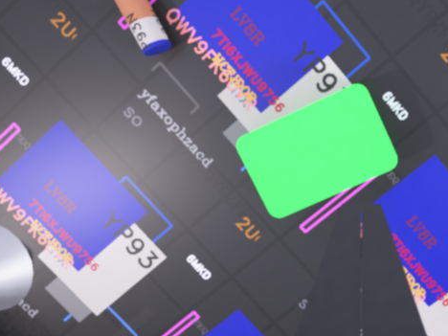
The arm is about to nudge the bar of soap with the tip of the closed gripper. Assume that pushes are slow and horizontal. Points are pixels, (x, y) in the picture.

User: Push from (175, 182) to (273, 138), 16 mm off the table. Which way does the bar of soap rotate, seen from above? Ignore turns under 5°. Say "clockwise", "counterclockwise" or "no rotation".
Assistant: clockwise
